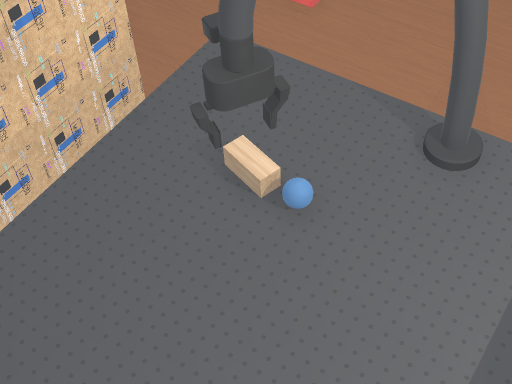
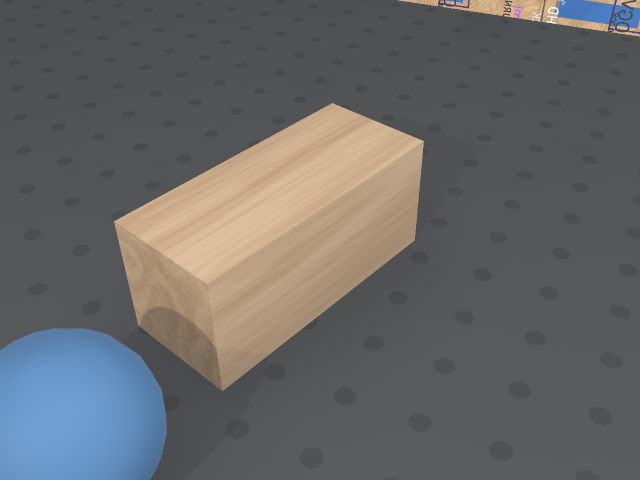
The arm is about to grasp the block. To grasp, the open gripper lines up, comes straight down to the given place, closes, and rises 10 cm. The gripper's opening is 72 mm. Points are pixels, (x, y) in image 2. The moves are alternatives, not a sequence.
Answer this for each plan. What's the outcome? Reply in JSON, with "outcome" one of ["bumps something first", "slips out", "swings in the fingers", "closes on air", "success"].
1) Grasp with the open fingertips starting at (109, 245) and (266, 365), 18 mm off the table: {"outcome": "success"}
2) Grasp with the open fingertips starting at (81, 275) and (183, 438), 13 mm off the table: {"outcome": "bumps something first"}
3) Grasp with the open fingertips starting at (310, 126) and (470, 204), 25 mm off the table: {"outcome": "success"}
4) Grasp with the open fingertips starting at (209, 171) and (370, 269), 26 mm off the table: {"outcome": "success"}
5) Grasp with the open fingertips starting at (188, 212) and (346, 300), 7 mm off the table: {"outcome": "success"}
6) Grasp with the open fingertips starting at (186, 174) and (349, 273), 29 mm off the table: {"outcome": "success"}
